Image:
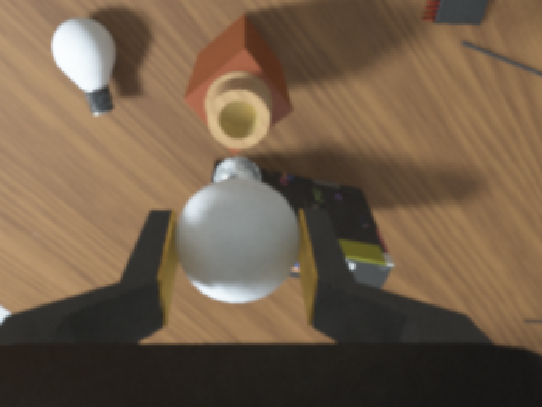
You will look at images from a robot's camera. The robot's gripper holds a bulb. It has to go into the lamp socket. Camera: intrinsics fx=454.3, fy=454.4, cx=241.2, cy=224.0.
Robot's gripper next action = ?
It's lined up and straight, so push it straight in.
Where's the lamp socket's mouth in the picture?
(238, 120)
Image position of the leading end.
(237, 176)
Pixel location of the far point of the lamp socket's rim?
(238, 139)
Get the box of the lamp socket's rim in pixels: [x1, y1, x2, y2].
[218, 100, 258, 139]
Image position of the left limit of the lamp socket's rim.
(218, 119)
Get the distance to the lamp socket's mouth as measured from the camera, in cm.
17.6 cm
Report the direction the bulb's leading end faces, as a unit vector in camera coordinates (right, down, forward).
[-0.01, -0.57, 0.82]
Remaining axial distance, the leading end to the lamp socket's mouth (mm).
44.4 mm
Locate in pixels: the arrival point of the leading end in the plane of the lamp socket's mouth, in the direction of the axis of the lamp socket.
(238, 120)
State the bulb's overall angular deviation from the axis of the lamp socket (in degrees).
0
